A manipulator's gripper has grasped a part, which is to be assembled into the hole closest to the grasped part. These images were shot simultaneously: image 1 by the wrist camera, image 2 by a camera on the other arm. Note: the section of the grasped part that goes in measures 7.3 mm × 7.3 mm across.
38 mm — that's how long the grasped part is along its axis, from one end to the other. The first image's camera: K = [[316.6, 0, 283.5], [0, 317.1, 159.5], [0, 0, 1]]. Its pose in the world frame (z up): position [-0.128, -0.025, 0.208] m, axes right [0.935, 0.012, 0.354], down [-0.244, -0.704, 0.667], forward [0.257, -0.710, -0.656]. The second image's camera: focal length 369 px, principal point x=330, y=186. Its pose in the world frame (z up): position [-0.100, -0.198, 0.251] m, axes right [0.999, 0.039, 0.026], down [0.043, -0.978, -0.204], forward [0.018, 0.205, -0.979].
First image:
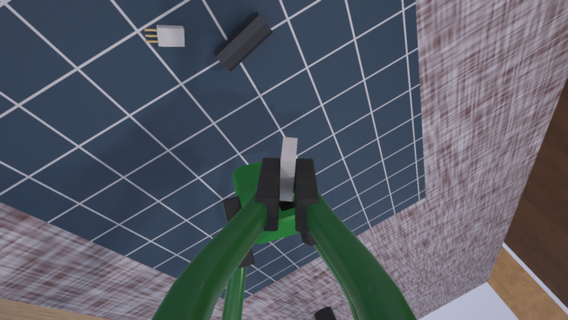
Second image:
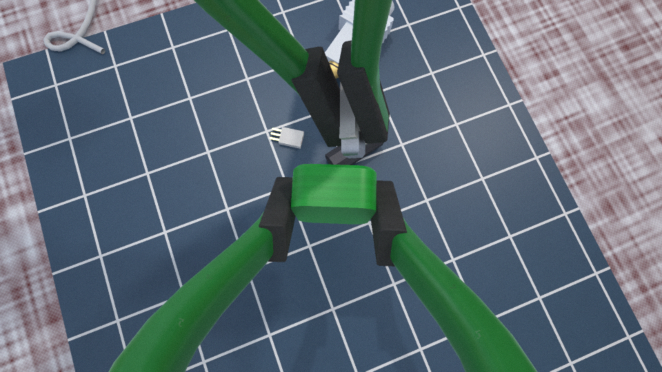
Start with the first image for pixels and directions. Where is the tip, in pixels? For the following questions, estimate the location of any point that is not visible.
x=286, y=196
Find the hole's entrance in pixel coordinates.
x=286, y=203
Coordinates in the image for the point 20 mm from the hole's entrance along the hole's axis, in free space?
x=286, y=178
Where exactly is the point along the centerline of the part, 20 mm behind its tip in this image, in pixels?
x=287, y=173
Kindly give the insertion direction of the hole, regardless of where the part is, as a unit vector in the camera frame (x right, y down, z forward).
[0.00, 0.72, 0.70]
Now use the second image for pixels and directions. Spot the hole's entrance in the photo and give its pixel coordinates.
x=352, y=171
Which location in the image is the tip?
x=353, y=156
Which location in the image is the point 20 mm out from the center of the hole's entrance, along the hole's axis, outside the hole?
x=354, y=123
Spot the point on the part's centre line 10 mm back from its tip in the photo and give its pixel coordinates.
x=353, y=131
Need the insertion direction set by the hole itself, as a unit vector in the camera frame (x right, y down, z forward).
[-0.04, 0.97, -0.23]
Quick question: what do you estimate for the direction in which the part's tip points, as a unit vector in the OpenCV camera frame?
[-0.02, 0.99, -0.10]
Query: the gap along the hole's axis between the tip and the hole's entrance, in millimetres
6
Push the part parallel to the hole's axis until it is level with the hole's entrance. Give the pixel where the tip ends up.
x=352, y=171
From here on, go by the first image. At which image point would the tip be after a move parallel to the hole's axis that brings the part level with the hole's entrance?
x=286, y=203
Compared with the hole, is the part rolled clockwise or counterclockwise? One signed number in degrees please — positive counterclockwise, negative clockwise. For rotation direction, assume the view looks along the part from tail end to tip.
-24
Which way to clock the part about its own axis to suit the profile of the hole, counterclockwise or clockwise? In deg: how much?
24° counterclockwise
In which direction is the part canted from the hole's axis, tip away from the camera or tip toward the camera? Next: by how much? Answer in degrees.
7° away
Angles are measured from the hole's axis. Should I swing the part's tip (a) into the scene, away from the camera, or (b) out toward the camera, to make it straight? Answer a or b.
b
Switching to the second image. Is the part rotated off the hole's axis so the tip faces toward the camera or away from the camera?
away
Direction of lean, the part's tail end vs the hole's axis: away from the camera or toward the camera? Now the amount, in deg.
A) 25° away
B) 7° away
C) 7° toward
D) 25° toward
C
